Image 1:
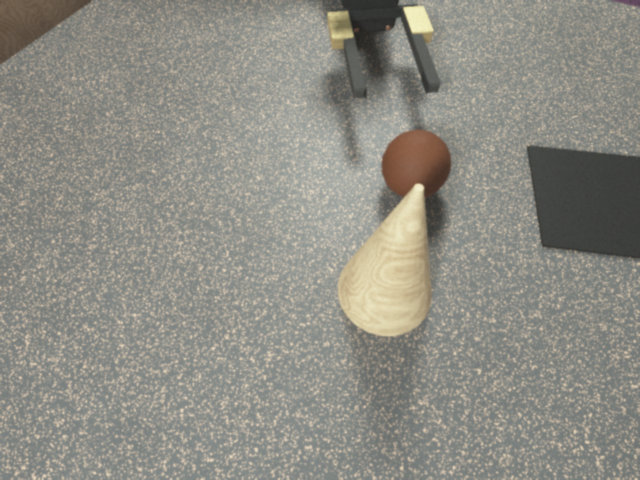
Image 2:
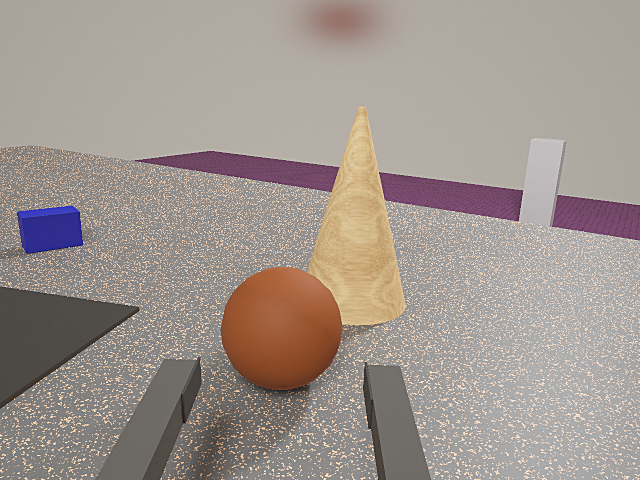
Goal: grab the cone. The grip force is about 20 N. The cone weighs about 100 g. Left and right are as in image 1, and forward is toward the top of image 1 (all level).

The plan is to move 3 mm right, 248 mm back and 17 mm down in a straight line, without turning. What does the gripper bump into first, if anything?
The ball
